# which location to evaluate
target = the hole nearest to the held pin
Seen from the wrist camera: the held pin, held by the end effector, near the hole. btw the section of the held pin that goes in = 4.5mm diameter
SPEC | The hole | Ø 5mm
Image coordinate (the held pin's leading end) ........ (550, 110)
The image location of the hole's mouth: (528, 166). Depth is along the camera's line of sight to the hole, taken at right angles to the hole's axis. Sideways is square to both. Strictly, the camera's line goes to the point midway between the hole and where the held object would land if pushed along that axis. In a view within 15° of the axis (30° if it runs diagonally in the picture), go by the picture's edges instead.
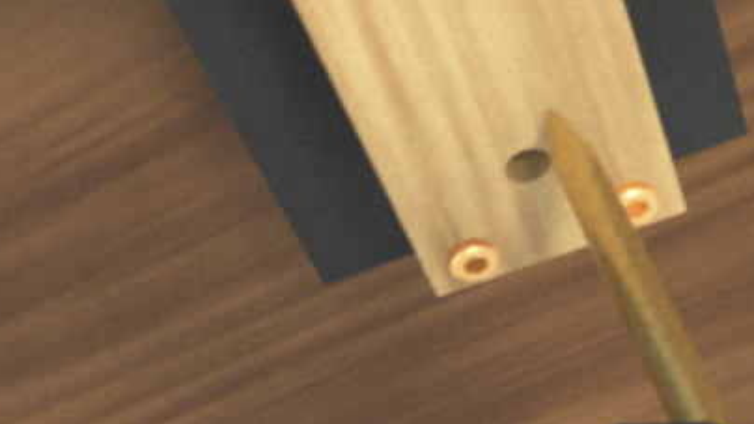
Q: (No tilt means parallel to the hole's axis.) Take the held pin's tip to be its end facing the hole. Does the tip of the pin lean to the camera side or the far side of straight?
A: It leans to the camera side, by 6°.

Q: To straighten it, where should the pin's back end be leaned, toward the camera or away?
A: It should be leaned toward the camera.

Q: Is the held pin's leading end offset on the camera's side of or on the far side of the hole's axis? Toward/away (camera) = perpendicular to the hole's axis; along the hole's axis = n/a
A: camera's side

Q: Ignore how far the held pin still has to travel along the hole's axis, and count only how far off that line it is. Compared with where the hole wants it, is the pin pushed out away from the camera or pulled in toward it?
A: Pulled in

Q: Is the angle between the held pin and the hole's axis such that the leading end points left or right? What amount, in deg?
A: right, 5°
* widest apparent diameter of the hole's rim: 48 px
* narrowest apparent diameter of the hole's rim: 32 px
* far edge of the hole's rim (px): (536, 179)
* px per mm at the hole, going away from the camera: 6.5

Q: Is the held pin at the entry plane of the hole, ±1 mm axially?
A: yes
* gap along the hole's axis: 0.02 cm
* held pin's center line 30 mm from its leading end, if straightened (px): (690, 334)
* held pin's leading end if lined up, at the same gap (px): (528, 167)
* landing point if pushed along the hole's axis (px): (550, 108)
